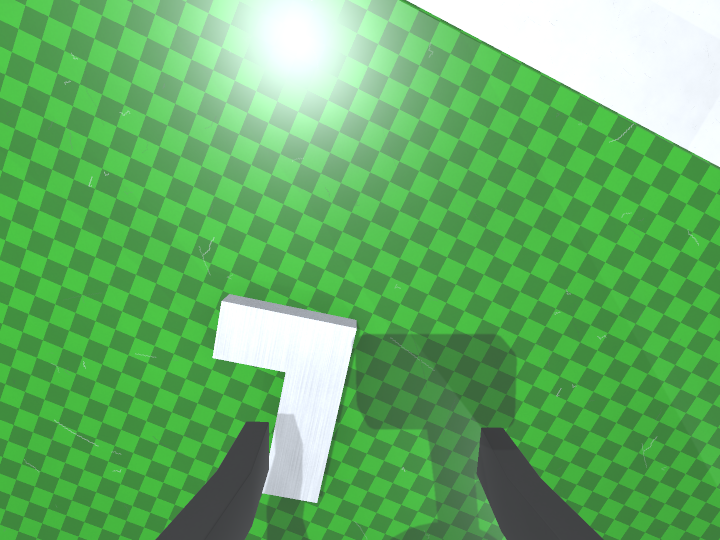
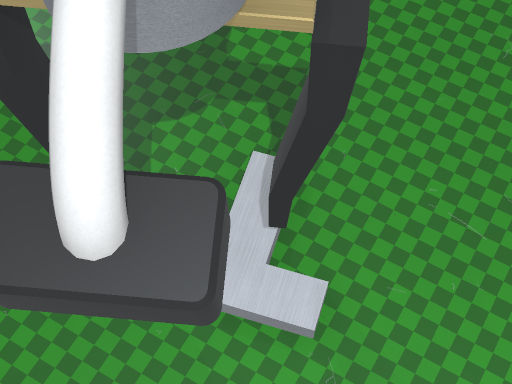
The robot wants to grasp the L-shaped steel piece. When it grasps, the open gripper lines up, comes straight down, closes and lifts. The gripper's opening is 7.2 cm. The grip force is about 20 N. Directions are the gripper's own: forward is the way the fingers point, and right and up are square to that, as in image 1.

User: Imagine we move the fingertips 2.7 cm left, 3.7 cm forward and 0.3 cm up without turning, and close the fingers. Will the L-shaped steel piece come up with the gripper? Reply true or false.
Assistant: true

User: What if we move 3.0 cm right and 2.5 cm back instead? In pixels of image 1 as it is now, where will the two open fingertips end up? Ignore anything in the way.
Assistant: (357, 501) and (606, 506)
